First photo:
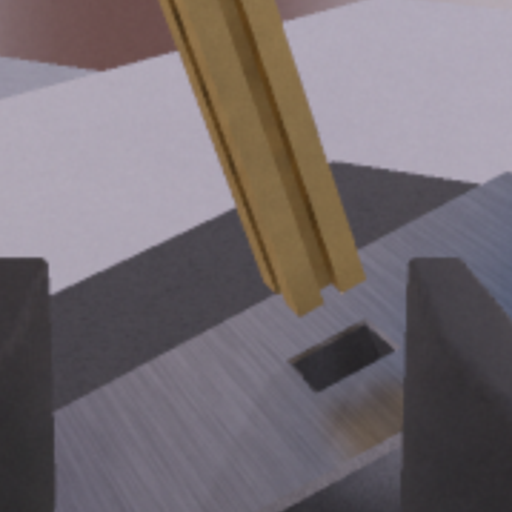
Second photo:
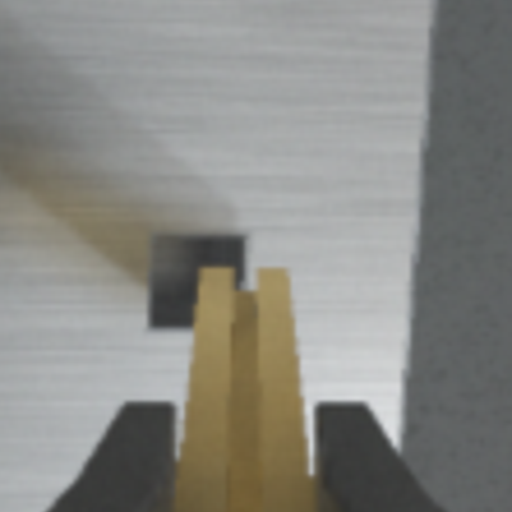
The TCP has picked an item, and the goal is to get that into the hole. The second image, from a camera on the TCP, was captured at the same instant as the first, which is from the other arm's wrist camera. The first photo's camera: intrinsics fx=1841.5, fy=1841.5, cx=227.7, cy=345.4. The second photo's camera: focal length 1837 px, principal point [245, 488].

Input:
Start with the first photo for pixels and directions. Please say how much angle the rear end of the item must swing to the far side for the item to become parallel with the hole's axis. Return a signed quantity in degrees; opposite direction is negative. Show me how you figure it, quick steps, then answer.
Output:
If it were straight, the item would be seen about 66° from end-on
It's seen about 54° from end-on
Its rear end leans 66 - 54 = 12° to the near side, so its leading end points to the far side
So: 12

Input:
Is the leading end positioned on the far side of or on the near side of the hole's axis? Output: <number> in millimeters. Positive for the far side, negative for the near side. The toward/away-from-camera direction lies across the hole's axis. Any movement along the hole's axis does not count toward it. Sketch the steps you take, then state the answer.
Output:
The first photo: leading end at [314, 281], hole at [342, 354]
The second photo: leading end at [245, 310], hole at [198, 284]
Let g be the gap along the axis, d the offset away from the first photo's camera, and s the offset to the right in the first photo
s ≈ 0.6 mm
In the first photo it looks 10.0 mm out along the axis: 0.9 g + 0.45 d = 10.0
In the second photo it looks 6.0 mm out along the axis: 0.27 g + 0.82 d + 0.5 s = 6.0
Solving: g = 9.1 mm, d = 3.9 mm
So: 3.9

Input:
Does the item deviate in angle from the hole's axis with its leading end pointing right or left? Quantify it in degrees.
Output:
Left, 3°

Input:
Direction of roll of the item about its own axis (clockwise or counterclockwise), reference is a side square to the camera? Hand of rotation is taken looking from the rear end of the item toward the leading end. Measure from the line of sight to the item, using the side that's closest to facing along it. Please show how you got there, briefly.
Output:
Across its leading end, its midline runs from [281, 300] to [347, 262]
Square to the camera, that would run from [278, 294] to [351, 268]
So it's rolled about 17° counterclockwise
So: Counterclockwise

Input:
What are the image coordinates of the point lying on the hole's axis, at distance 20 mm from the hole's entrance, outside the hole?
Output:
[283, 222]

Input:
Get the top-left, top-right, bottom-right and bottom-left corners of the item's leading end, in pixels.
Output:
[264, 282], [329, 246], [366, 279], [299, 317]

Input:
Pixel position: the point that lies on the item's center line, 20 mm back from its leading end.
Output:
[270, 155]

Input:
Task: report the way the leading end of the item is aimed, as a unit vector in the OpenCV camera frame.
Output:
[0.30, 0.74, 0.60]

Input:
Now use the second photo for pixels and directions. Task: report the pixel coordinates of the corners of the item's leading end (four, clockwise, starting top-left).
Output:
[201, 268], [288, 267], [288, 351], [203, 352]

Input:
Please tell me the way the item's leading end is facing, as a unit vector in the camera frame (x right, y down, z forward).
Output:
[0.00, -0.31, 0.95]

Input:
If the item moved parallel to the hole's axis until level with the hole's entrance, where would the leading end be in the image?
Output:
[228, 294]

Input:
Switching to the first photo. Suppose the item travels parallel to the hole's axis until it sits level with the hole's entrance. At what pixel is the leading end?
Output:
[340, 340]
